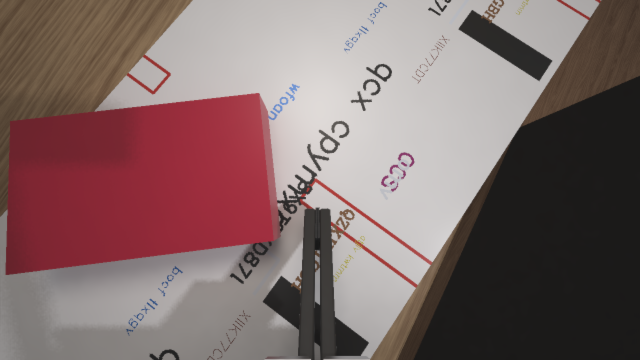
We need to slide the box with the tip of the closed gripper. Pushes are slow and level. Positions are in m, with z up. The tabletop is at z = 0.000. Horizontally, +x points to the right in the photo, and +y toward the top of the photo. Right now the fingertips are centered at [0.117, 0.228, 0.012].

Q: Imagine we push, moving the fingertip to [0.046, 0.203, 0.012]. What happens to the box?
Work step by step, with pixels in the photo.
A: The push goes from [317, 214] to [181, 261].
In the photo, it goes mostly left.
The center of mass is at [153, 182].
The push's line passes below the center of mass.
Pushing left, below the center of mass, turns it clockwise.
Answer: It slides, and turns clockwise by about 30° (seen from above).
